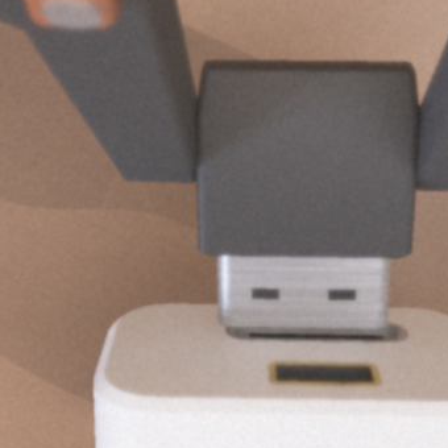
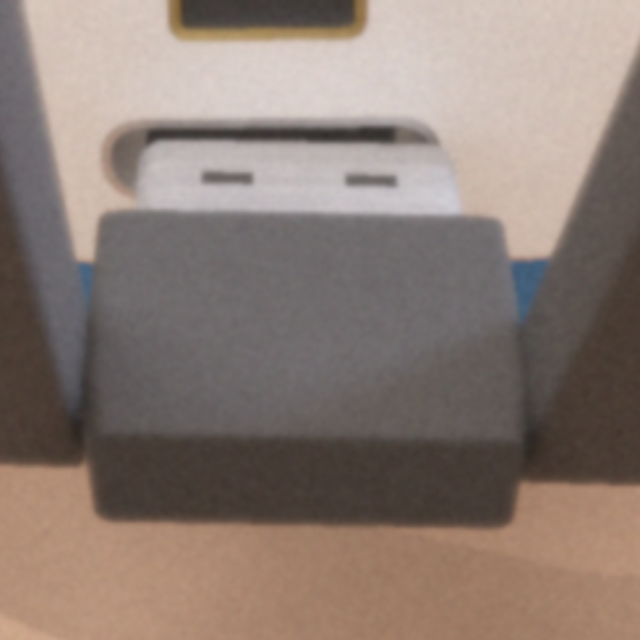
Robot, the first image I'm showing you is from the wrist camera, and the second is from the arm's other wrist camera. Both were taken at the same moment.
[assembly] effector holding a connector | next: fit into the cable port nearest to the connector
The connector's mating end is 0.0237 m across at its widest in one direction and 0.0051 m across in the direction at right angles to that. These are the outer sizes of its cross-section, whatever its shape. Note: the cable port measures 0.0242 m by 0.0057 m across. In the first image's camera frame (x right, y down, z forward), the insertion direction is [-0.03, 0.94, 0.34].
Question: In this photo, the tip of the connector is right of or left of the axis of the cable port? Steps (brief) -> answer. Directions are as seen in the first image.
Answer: Leading end at (302, 321), cable port at (316, 331)
Gap along the axis ≈ 1.4 mm
Pushed straight in, it lands at (302, 330)
Its miss has a component of 14.3 px left
Scale that way ≈ 7.11 px/mm
Offset = 14.3 / 7.11 = 2.0 mm
Answer: left
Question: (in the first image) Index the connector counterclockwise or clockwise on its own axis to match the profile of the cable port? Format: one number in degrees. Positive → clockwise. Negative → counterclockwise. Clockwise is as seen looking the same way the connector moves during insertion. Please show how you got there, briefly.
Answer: Across its leading end, its midline runs from (218, 319) to (387, 322)
Matched to the cable port, that would run from (218, 321) to (386, 320)
So it's rolled about 3° clockwise
Answer: -3
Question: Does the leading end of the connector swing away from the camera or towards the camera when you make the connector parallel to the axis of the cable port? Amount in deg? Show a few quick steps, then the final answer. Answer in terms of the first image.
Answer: If it were straight, the connector would be seen about 67° from end-on
It's seen about 64° from end-on
Its tail end leans 67 - 64 = 3° towards the camera, so its leading end points away from the camera
Answer: towards, 3°
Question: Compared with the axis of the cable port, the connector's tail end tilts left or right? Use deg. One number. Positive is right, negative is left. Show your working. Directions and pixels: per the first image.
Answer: Leading end at (302, 321)
30 mm back along its center line: (307, 110)
If it were straight, that would be at (312, 108)
The difference has a component of 5.1 px left
At about 7.75 px/mm, that's 5.1 / 7.75 = 0.7 mm
Its tail end leans asin(0.7 / 30) = 1° that way, so its leading end points right
Answer: -1
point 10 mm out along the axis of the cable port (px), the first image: (320, 264)
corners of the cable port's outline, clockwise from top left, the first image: (231, 321), (398, 324), (405, 340), (230, 338)
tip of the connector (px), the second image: (296, 171)
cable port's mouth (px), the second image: (270, 159)
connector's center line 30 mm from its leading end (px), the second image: (304, 423)
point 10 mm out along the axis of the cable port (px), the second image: (267, 238)
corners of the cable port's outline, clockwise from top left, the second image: (108, 128), (432, 124), (428, 189), (114, 192)
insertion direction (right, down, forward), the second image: [0.04, -0.73, 0.68]
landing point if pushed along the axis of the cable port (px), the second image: (296, 160)
